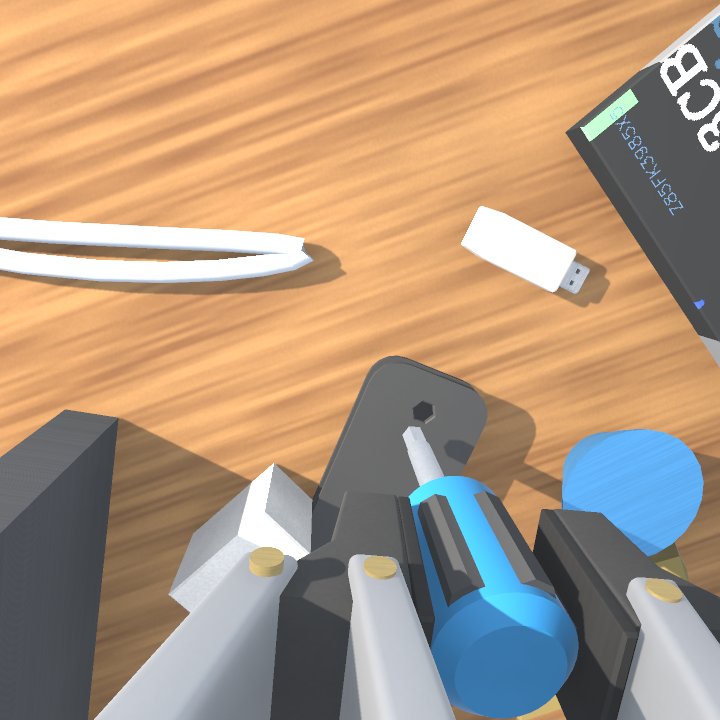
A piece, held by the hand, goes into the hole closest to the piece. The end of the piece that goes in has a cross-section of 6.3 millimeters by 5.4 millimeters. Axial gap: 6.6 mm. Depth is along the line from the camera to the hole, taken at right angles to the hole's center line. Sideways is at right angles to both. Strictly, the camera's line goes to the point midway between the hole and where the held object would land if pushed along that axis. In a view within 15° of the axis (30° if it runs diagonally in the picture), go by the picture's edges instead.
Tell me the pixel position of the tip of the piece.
(413, 435)
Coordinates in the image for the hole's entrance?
(424, 412)
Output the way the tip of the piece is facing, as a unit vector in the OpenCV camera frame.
[-0.08, -0.28, 0.96]
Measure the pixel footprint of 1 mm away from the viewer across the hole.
3.2
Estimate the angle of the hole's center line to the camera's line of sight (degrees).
22°
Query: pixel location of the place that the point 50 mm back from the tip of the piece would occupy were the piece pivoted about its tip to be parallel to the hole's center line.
(453, 529)
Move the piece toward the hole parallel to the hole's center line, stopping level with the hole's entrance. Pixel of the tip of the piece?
(409, 426)
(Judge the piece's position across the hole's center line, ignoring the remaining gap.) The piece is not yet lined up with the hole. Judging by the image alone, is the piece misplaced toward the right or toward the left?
Toward the left
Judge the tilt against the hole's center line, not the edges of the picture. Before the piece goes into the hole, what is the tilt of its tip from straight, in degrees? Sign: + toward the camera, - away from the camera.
+2°
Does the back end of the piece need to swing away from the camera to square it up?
No
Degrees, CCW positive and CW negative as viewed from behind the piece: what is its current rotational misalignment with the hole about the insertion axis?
17°
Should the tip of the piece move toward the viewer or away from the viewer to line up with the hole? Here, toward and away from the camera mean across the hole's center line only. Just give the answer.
toward
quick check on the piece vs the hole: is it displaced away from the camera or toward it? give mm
away from the camera, 2.1 mm
